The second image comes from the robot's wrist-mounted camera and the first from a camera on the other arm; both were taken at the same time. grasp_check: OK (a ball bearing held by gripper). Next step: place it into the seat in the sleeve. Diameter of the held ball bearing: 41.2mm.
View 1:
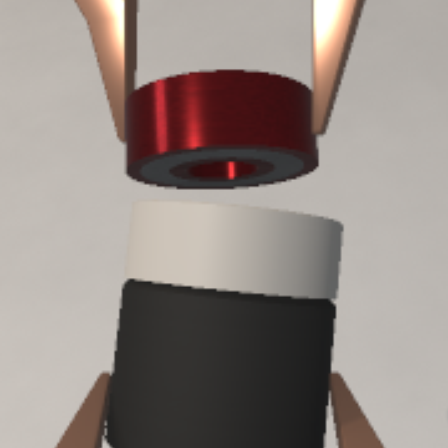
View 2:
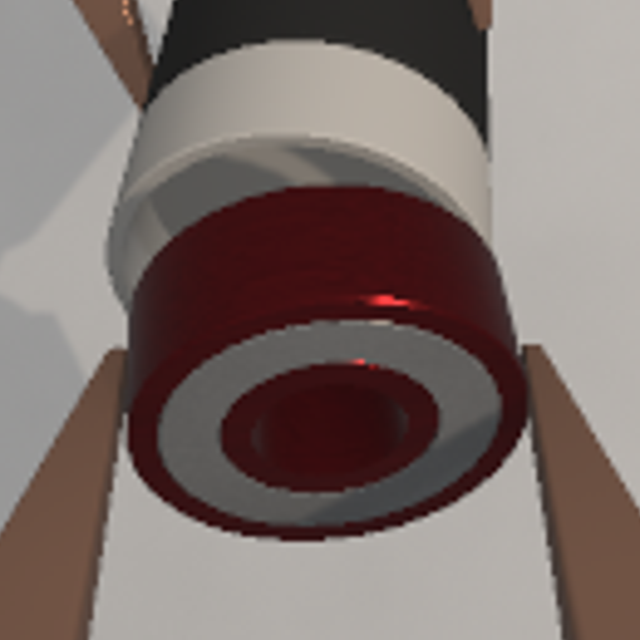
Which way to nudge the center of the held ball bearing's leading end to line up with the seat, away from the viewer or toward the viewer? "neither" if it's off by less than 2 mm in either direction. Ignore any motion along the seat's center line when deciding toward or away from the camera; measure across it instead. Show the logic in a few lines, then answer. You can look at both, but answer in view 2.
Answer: View 2: leading end at [318, 315], seat at [298, 277]
View 1: leading end at [222, 170], seat at [237, 214]
Let g be the gap along the axis, d the offset away from view 2's camera, and s the offset to the right in view 2
s ≈ 2.8 mm
In view 2 it looks 3.8 mm out along the axis: 0.74 g + 0.67 d - 0.01 s = 3.8
In view 1 it looks 9.1 mm out along the axis: 1.0 g - 0.07 d - 0.03 s = 9.1
Solving: g = 8.9 mm, d = -4.1 mm
So: away
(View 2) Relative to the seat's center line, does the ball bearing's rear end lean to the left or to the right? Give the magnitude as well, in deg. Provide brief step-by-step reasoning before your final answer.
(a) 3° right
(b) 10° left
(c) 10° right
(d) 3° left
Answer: Leading end at [318, 315]
10 mm back along its center line: [326, 391]
If it were straight, that would be at [310, 389]
The difference has a component of 15.9 px to the right
At about 9.59 px/mm, that's 15.9 / 9.59 = 1.7 mm
Its rear end leans asin(1.7 / 10) = 10° that way, so its leading end points to the left
So: c
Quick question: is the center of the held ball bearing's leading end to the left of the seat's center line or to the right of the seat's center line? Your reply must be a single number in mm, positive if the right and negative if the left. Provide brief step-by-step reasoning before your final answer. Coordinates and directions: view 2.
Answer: Leading end at [318, 315], seat at [298, 277]
Gap along the axis ≈ 8.9 mm
Pushed straight in, it lands at [324, 255]
Its miss has a component of 23.7 px to the right
Scale that way ≈ 8.6 px/mm
Offset = 23.7 / 8.6 = 2.8 mm
So: 2.8
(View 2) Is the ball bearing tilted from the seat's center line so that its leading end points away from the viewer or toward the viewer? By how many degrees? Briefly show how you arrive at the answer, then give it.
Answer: Leading end at [318, 315]
10 mm back along its center line: [326, 391]
If it were straight, that would be at [310, 389]
The difference has a component of 1.2 px away from the viewer
At about 6.09 px/mm, that's 1.2 / 6.09 = 0.2 mm
Its rear end leans asin(0.2 / 10) = 1° that way, so its leading end points toward the viewer
So: 1° toward
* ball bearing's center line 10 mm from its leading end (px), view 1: [220, 125]
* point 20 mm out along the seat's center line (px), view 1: [246, 124]
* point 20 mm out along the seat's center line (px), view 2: [280, 420]
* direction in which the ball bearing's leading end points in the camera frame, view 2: [-0.10, -0.62, 0.78]
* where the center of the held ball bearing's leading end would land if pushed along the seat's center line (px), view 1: [218, 211]
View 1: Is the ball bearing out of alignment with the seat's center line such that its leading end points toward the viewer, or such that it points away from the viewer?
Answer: toward
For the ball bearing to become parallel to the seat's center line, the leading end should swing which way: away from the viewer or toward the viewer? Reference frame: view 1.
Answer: away
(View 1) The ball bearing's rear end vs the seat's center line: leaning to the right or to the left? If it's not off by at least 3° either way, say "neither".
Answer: left
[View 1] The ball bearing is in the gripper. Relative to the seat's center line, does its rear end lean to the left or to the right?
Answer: left
